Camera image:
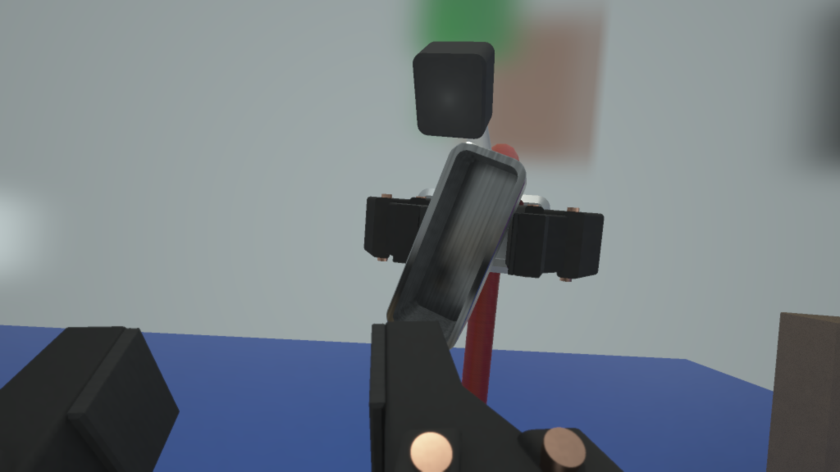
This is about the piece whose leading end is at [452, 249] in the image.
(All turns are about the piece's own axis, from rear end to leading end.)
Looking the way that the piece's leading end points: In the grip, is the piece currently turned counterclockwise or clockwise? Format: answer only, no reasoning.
Counterclockwise
